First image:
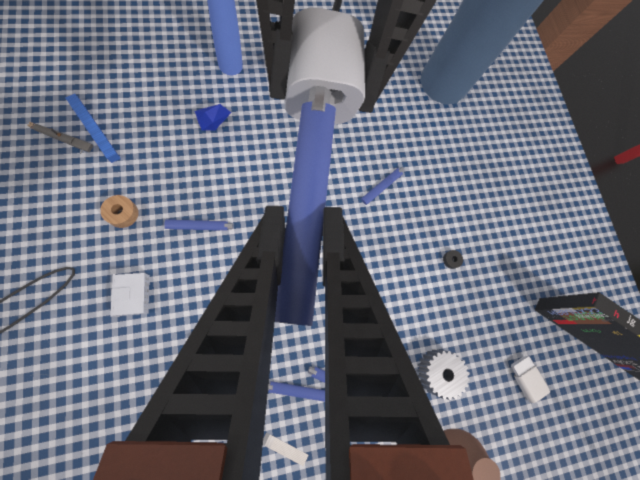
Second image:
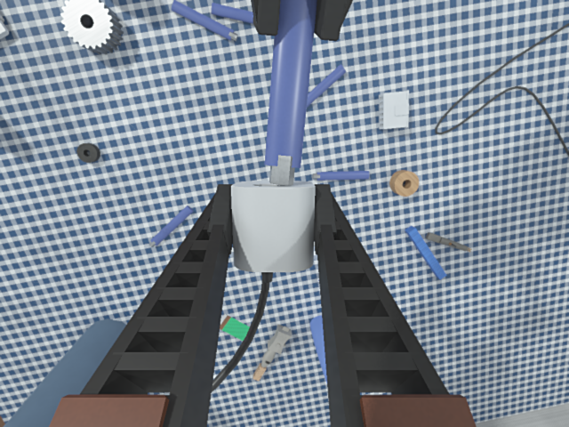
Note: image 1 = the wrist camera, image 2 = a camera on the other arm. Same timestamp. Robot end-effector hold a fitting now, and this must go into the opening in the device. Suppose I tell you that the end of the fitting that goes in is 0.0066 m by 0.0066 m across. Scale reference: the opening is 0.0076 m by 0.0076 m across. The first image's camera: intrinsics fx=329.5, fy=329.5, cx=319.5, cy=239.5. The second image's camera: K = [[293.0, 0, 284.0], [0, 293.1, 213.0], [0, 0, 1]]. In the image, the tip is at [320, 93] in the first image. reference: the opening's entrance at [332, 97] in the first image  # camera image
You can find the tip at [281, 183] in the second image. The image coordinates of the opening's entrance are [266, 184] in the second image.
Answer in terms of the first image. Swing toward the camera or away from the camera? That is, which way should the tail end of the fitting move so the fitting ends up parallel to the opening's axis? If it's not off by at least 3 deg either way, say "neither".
neither
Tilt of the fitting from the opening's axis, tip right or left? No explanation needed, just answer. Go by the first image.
right
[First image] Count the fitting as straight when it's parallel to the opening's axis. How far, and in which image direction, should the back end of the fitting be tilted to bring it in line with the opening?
5° to the right
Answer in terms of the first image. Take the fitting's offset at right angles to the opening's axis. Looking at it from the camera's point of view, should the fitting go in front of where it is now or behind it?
behind
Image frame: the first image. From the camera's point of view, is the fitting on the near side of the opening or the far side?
The near side.
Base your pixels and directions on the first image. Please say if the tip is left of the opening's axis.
yes
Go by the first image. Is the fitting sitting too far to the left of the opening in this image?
Yes
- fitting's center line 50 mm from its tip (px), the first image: [301, 250]
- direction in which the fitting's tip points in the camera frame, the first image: [0.11, -0.97, 0.19]
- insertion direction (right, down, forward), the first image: [0.02, -0.98, 0.18]
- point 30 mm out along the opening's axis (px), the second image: [265, 76]
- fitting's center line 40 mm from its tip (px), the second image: [294, 33]
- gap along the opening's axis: 0.0 cm
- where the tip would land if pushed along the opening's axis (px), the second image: [281, 185]
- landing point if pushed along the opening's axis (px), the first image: [320, 91]
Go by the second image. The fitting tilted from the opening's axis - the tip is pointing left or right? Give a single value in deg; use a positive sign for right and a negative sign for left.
-5
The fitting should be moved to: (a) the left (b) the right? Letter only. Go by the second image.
a
